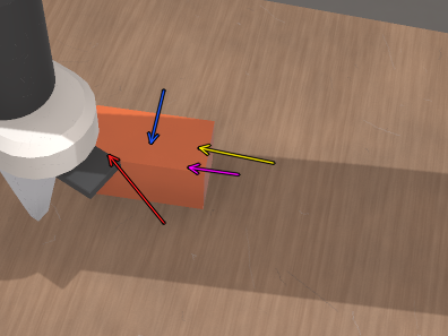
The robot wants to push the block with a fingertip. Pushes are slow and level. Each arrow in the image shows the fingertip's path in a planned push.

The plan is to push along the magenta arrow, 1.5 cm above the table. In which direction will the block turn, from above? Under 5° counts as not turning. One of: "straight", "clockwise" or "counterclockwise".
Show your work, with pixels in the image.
The push goes from (238, 174) to (189, 167).
In the image, it goes mostly left.
The center of mass is at (150, 157).
The push's line passes through the center of mass.
Pushing left, through the center of mass, slides it with almost no turn.
Answer: straight
